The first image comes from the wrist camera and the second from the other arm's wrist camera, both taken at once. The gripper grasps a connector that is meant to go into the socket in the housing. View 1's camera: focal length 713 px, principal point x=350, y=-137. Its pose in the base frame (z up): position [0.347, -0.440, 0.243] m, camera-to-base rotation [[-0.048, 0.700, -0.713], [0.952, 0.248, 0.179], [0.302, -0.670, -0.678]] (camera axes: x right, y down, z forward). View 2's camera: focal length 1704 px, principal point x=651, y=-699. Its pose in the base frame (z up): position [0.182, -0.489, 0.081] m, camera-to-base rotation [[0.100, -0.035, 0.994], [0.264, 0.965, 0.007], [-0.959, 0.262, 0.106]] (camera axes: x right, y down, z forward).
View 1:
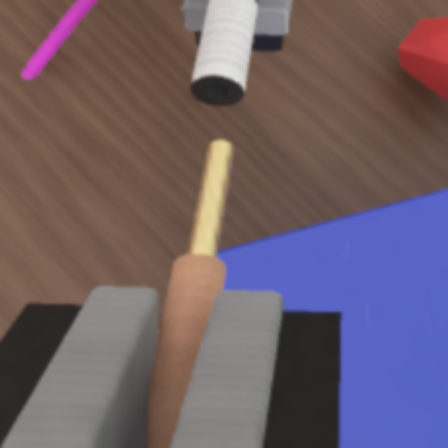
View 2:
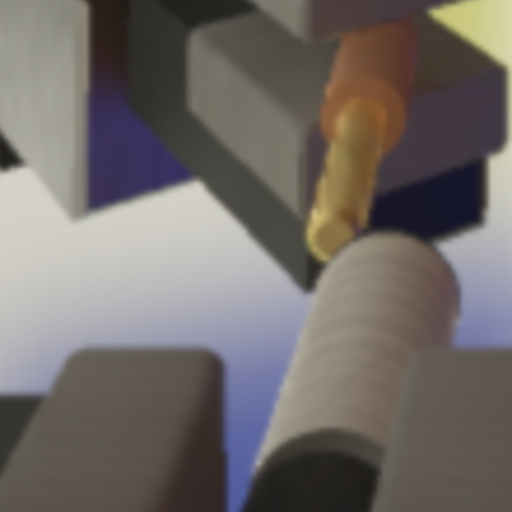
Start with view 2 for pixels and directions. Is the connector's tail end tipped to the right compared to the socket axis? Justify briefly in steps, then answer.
Tip at x=333, y=238
30 mm back along its center line: x=379, y=52
If it were straight, that would be at x=398, y=52
The difference has a component of 18.0 px to the left
At about 11.13 px/mm, that's 18.0 / 11.13 = 1.6 mm
Its tail end leans asin(1.6 / 30) = 3° that way, so its tip points to the right
Answer: no

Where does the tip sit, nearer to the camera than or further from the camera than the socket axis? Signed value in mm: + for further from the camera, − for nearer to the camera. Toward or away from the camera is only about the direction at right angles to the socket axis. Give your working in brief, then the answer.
View 2: tip at x=333, y=238, socket at x=388, y=302
View 1: tip at x=221, y=144, socket at x=217, y=91
Let g be the gap along the axis, d the offset away from view 2's camera, and s the offset to the right in view 2
s ≈ -4.8 mm
In view 2 it looks 2.9 mm out along the axis: 0.53 g - 0.85 d - 0.03 s = 2.9
In view 1 it looks 7.7 mm out along the axis: 0.84 g - 0.25 d + 0.48 s = 7.7
Solving: g = 13.4 mm, d = 5.1 mm
Answer: 5.1

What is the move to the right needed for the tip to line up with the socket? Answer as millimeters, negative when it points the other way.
4.8
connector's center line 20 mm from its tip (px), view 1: x=197, y=282
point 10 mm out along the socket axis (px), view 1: x=207, y=145
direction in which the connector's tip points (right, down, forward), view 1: [0.02, -0.59, 0.81]
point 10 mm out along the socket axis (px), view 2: x=411, y=217
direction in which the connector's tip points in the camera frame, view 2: [0.05, 0.01, -1.00]
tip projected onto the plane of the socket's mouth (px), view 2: x=294, y=353
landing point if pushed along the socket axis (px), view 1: x=234, y=71
